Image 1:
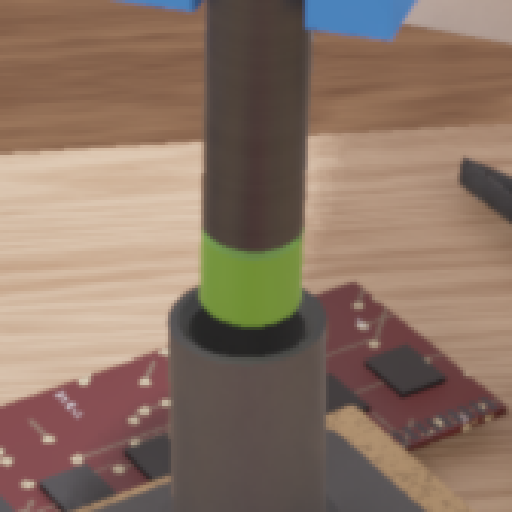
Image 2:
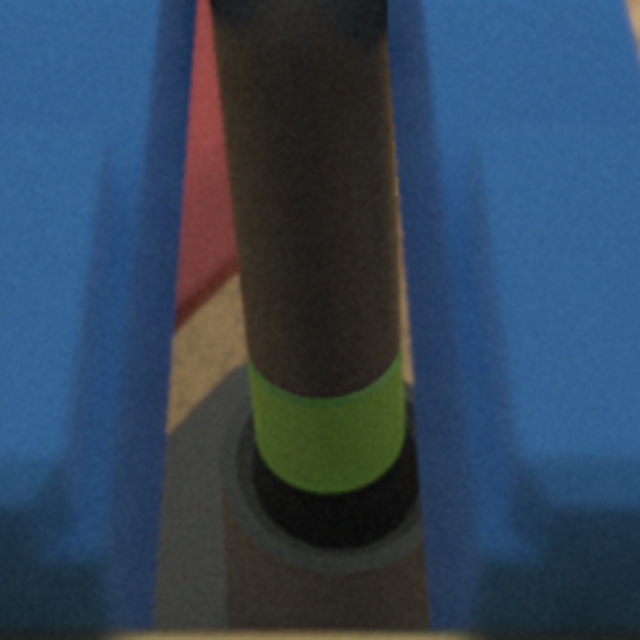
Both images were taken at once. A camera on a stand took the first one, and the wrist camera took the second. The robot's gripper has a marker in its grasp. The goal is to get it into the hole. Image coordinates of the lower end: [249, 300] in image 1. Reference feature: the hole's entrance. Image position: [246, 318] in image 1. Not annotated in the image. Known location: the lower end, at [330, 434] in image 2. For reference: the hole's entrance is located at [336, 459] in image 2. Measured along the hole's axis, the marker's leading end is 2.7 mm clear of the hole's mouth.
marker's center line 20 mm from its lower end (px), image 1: [254, 157]
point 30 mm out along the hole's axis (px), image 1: [244, 88]
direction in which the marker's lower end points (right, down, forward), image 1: [-0.02, 0.83, 0.55]
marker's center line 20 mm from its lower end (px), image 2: [317, 246]
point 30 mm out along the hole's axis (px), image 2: [344, 194]
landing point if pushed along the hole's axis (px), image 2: [330, 455]
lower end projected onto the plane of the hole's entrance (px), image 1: [250, 321]

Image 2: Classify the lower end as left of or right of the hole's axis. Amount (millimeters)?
1 mm left

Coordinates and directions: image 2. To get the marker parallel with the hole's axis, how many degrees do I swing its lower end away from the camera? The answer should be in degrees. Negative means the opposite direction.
4

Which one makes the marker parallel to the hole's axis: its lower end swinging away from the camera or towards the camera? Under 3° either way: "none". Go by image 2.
away

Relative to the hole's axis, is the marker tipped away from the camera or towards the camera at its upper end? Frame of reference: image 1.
towards

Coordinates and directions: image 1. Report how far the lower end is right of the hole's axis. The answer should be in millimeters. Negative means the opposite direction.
0
